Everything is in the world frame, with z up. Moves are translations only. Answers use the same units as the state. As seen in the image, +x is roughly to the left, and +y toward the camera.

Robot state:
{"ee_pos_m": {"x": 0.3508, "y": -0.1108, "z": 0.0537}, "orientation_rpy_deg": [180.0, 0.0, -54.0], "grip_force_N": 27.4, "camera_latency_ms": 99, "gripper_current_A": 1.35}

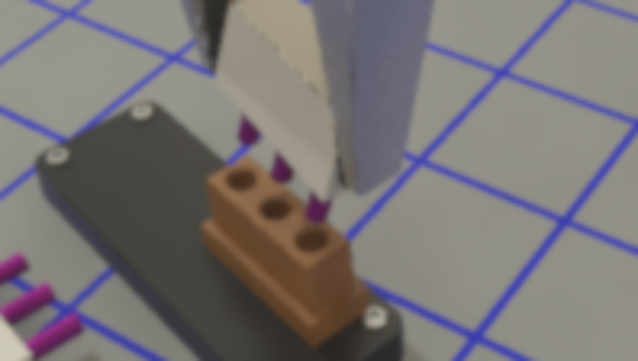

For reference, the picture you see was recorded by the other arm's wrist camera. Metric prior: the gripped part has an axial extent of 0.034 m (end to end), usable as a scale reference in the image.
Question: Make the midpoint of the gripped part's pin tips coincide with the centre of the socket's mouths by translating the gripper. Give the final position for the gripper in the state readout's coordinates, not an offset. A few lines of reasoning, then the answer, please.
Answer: Now at {"x": 0.3508, "y": -0.1108, "z": 0.0537}
Move by {"x": 0.0018, "y": 0.0013, "z": -0.0077}
x: 0.3508 + 0.0018 = 0.3526
y: -0.1108 + 0.0013 = -0.1095
z: 0.0537 - 0.0077 = 0.0460
Final answer: {"x": 0.3526, "y": -0.1095, "z": 0.0460}
